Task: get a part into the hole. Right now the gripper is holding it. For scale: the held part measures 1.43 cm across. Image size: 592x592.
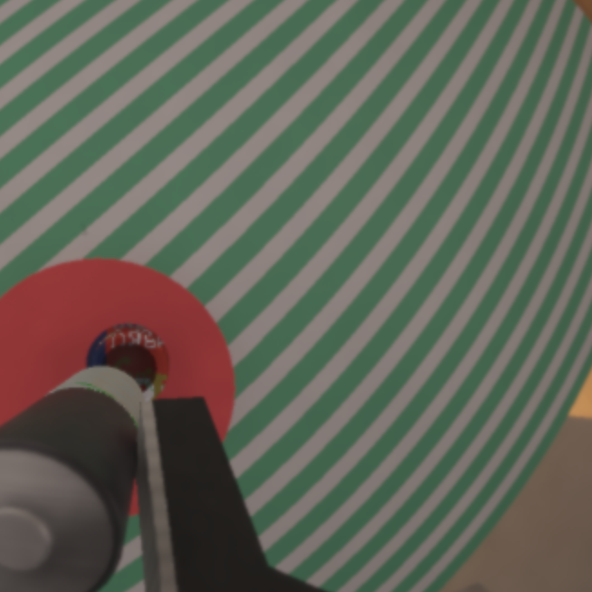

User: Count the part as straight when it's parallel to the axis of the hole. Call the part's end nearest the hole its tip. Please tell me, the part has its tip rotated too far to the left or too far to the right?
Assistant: Too far to the right.

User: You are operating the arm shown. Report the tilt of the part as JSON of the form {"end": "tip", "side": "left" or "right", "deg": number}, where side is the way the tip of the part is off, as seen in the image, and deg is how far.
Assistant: {"end": "tip", "side": "right", "deg": 5}

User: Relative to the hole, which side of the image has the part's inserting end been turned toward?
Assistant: Right

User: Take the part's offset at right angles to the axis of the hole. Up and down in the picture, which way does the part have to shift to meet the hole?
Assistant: Up

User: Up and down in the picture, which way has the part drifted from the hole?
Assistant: Down

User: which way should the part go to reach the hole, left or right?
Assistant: right

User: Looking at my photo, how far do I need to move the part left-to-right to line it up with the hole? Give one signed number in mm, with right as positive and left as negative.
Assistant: +5.9 mm

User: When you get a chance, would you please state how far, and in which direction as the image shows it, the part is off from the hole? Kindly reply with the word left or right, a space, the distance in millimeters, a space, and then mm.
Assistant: left 5.9 mm
